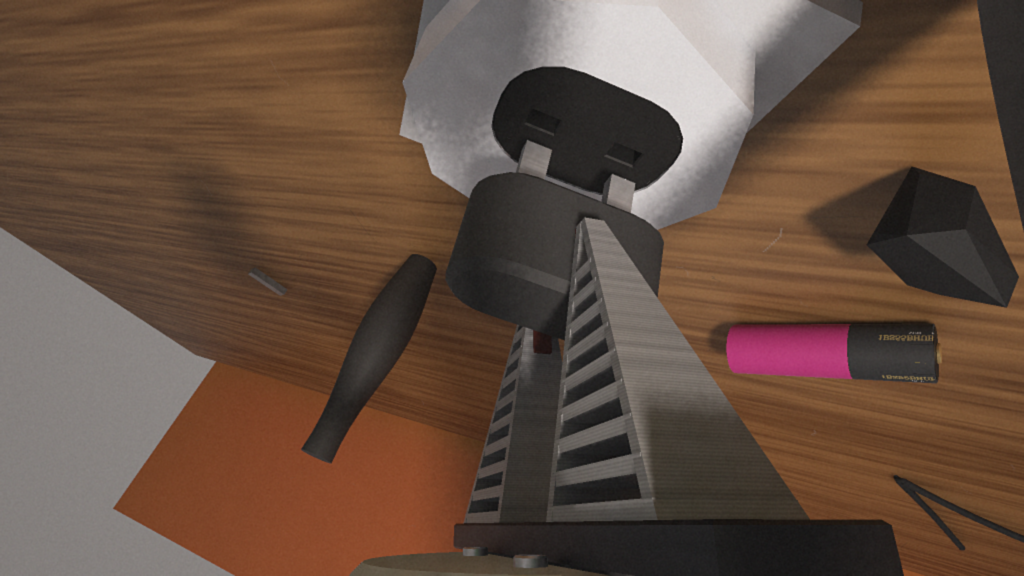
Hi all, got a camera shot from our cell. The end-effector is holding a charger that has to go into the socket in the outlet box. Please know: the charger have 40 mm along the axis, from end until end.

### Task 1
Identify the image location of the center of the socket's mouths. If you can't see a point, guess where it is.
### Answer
[584, 139]

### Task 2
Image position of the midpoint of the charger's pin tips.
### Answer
[579, 165]

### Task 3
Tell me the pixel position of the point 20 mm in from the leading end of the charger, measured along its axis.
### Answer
[564, 233]

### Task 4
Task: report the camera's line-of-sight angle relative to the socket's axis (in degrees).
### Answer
47.2

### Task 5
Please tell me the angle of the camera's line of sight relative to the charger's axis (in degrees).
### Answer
49.7

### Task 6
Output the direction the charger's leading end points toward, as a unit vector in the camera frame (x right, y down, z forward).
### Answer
[0.22, -0.87, 0.44]

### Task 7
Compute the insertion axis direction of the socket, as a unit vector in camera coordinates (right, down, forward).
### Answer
[0.21, -0.87, 0.44]

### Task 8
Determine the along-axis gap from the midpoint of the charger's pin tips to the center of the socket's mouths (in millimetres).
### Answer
8.3

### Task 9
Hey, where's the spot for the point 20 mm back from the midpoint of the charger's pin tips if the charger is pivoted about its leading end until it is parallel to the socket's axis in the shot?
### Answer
[564, 233]

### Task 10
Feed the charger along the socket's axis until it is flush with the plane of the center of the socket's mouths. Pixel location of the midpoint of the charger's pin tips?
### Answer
[584, 139]

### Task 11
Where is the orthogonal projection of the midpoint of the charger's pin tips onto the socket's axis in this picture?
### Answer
[578, 164]

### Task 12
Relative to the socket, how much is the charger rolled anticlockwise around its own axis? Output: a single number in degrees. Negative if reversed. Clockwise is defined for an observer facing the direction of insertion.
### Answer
0.0

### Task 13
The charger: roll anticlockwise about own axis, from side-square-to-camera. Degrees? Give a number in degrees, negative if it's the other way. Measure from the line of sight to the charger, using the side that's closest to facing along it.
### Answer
-15.7

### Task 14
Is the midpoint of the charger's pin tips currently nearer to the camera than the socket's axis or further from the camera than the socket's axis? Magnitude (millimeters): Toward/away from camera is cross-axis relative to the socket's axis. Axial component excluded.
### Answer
0.1 mm further
